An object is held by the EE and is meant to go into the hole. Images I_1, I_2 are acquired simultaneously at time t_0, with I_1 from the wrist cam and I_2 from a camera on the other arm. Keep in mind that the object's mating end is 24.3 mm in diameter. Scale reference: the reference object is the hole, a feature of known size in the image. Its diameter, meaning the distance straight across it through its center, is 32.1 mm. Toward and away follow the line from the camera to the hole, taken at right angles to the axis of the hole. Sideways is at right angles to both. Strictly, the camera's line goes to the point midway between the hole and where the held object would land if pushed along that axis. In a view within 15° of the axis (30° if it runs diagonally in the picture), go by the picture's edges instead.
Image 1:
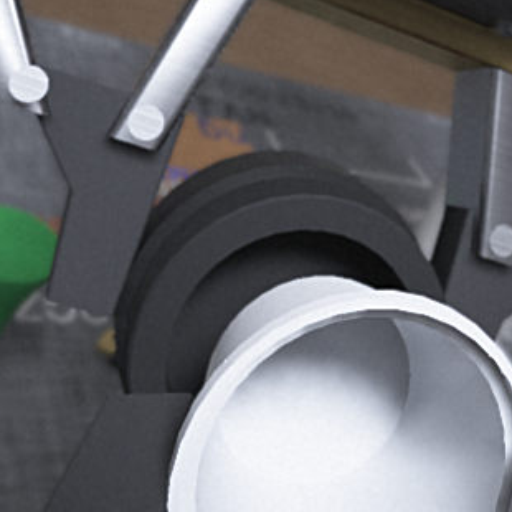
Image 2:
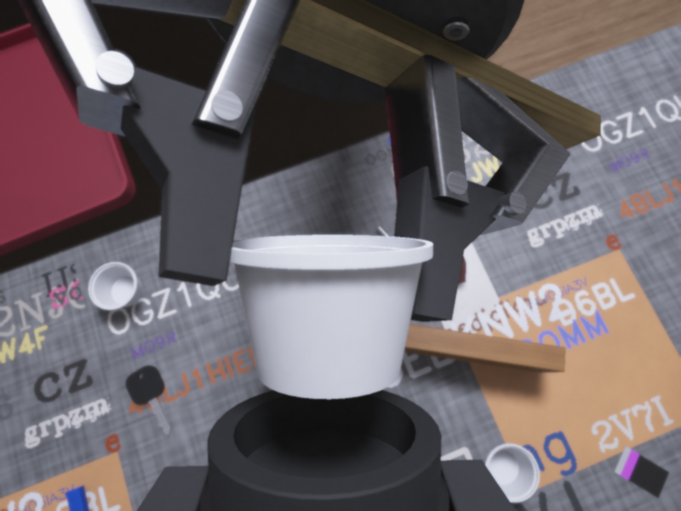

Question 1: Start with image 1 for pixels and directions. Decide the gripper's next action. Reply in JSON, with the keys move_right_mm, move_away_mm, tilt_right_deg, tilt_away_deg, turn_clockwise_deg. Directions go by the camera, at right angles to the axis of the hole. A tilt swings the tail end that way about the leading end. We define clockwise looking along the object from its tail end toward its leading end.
{"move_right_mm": -0.5, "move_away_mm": 1.4, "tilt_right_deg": 0, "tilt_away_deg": 0, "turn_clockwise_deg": 0}
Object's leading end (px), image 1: (313,382)
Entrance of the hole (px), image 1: (297,356)
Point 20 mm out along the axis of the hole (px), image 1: (333,433)
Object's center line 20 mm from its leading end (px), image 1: (357,474)
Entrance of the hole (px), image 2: (325,426)
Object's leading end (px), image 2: (328,369)
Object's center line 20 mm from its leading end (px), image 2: (328,255)
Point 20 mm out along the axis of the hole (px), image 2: (324,316)
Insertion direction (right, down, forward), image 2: [0.00, 0.99, 0.12]
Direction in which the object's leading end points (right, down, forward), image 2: [0.00, 0.99, 0.12]
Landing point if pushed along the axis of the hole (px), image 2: (329,429)
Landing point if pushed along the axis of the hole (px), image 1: (295,345)
